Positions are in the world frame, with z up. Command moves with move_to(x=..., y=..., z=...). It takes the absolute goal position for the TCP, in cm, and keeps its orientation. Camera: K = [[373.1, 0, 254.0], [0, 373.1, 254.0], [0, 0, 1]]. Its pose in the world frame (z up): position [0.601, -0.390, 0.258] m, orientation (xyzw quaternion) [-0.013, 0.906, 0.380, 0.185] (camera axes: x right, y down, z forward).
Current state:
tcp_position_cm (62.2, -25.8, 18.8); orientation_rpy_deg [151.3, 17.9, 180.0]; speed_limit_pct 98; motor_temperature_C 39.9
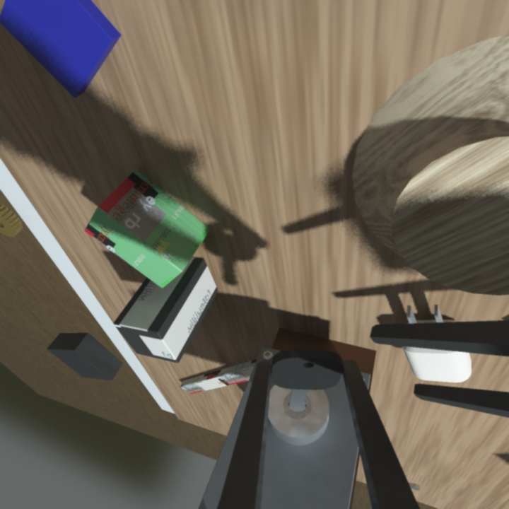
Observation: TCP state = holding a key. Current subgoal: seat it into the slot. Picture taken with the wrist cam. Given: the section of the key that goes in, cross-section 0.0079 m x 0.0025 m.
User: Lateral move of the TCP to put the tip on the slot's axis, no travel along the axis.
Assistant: move_to(x=62.4, y=-25.8, z=18.2)
